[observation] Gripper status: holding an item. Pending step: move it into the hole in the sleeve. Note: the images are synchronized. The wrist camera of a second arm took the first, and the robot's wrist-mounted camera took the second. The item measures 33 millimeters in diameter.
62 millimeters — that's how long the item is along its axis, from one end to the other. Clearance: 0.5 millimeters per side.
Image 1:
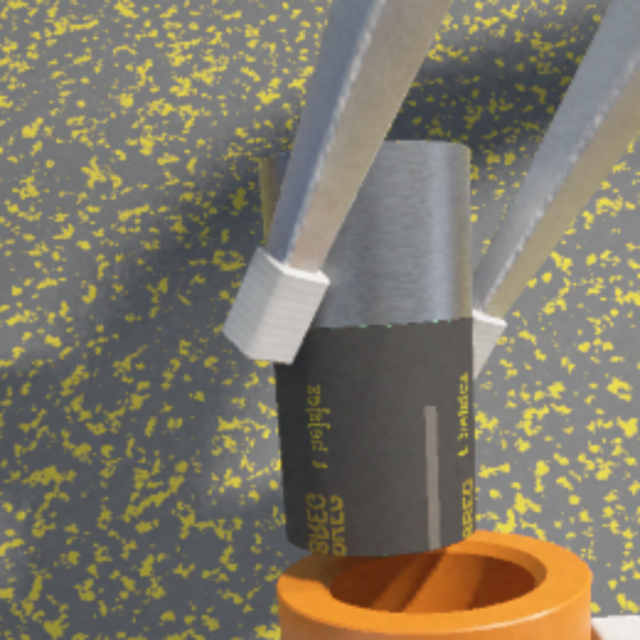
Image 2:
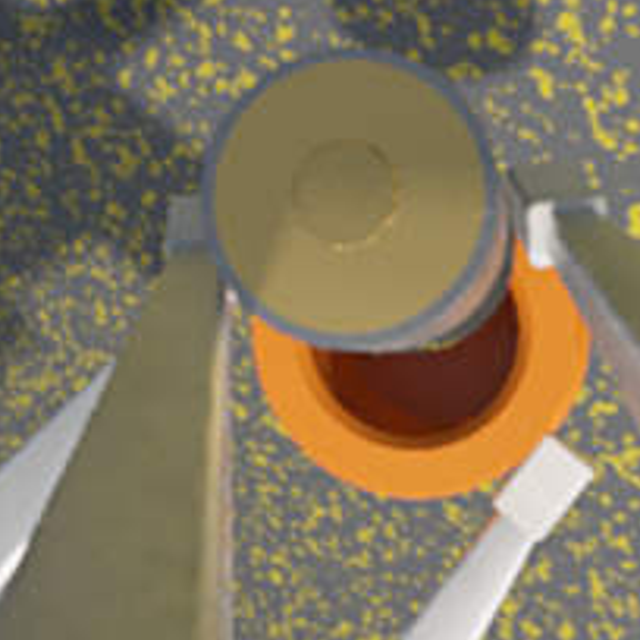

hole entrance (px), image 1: (431, 572)
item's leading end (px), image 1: (380, 532)
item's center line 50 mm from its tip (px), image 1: (366, 229)
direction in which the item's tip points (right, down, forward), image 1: [0.06, 0.96, 0.28]
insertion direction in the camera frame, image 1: [0.07, 0.95, 0.31]
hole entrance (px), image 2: (409, 327)
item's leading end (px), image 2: (408, 243)
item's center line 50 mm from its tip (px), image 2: (360, 205)
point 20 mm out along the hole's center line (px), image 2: (389, 326)
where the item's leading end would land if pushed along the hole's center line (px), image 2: (412, 245)
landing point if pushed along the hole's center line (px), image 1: (382, 557)
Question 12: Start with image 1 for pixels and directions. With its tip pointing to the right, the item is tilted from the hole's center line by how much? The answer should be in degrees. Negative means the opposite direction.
-1
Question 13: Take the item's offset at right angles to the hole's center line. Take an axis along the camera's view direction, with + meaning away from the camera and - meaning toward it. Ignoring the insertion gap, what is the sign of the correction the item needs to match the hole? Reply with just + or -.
-
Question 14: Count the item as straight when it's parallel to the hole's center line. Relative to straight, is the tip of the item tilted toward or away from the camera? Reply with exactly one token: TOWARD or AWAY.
TOWARD
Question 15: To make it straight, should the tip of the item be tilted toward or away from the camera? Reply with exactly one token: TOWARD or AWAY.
AWAY
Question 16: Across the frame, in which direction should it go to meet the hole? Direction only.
right
